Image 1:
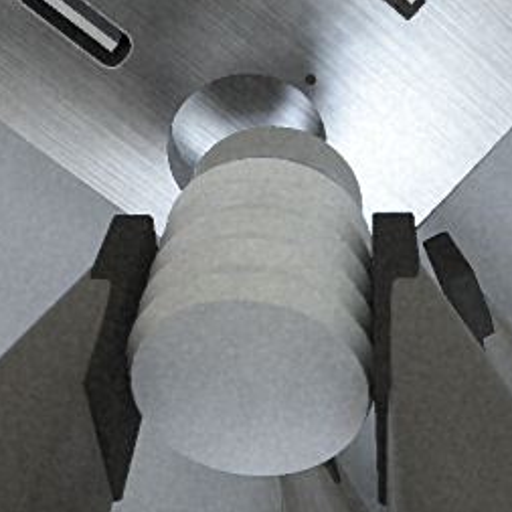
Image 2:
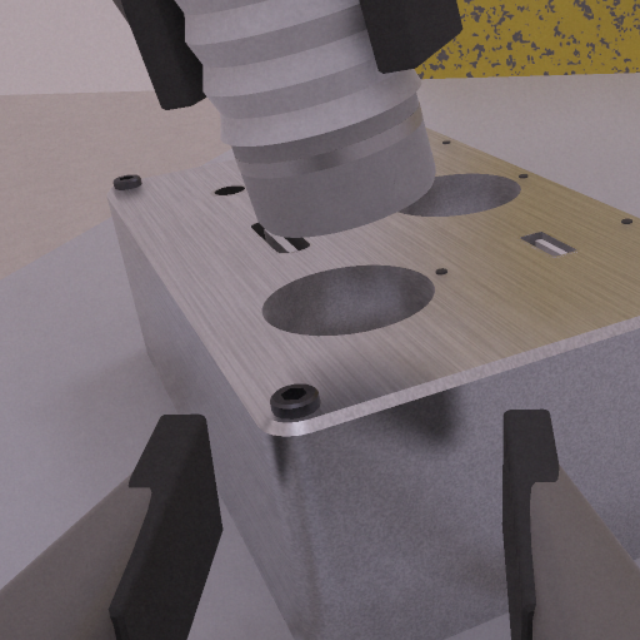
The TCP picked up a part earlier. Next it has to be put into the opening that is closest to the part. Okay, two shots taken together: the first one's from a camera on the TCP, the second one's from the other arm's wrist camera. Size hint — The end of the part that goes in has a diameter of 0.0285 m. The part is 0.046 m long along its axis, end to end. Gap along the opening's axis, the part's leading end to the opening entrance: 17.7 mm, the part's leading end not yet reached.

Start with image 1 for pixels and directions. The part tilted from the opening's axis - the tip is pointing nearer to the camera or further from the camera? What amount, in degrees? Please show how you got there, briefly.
Tip at (274, 201)
30 mm back along its center line: (259, 313)
If it were straight, that would be at (287, 297)
The difference has a component of 14.0 px further from the camera
At about 6.36 px/mm, that's 14.0 / 6.36 = 2.2 mm
Its rear end leans asin(2.2 / 30) = 4° that way, so its tip points nearer to the camera
So: Nearer, 4°
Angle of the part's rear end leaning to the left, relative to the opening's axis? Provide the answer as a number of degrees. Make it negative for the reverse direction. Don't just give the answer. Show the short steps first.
Tip at (274, 201)
30 mm back along its center line: (259, 313)
If it were straight, that would be at (287, 297)
The difference has a component of 29.4 px to the left
At about 7.49 px/mm, that's 29.4 / 7.49 = 3.9 mm
Its rear end leans asin(3.9 / 30) = 7° that way, so its tip points to the right
So: 7
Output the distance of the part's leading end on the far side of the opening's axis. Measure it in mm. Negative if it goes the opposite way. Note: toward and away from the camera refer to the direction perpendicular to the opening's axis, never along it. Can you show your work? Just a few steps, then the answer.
Image 1: tip at (274, 201), opening at (247, 150)
Image 2: tip at (349, 200), opening at (348, 297)
Let g be the gap along the axis, d the offset away from image 1's camera, and s the offset to the right in image 1
s ≈ 3.8 mm
In image 1 it looks 8.6 mm out along the axis: 0.37 g + 0.93 d - 0.03 s = 8.6
In image 2 it looks 14.9 mm out along the axis: 0.92 g - 0.34 d - 0.18 s = 14.9
Solving: g = 17.8 mm, d = 2.3 mm
So: 2.3
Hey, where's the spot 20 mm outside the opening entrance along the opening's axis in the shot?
(250, 197)
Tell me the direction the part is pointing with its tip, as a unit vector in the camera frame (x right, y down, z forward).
[0.00, -0.46, 0.89]
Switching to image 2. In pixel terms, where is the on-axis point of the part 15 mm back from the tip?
(320, 105)
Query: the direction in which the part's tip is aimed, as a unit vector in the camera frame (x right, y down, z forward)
[0.24, 0.85, 0.47]
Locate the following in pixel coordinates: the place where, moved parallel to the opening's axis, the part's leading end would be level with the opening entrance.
(364, 304)
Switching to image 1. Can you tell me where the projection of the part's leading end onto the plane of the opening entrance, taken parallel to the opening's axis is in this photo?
(269, 160)
